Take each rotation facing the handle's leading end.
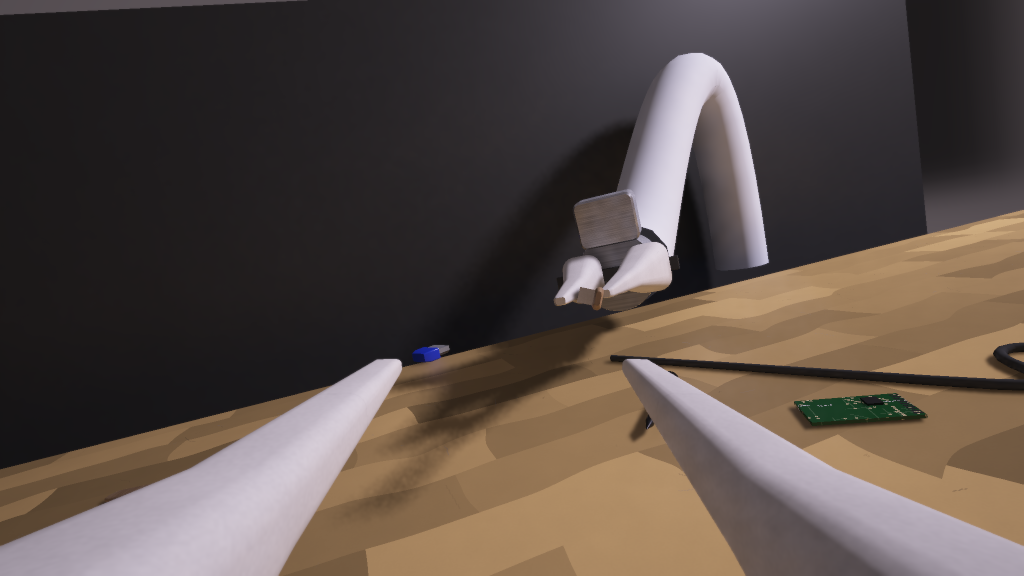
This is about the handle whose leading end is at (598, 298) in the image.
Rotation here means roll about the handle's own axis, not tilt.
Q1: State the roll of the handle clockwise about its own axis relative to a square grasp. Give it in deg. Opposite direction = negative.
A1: +21.4
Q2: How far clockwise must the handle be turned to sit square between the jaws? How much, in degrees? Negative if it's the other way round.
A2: -21.4
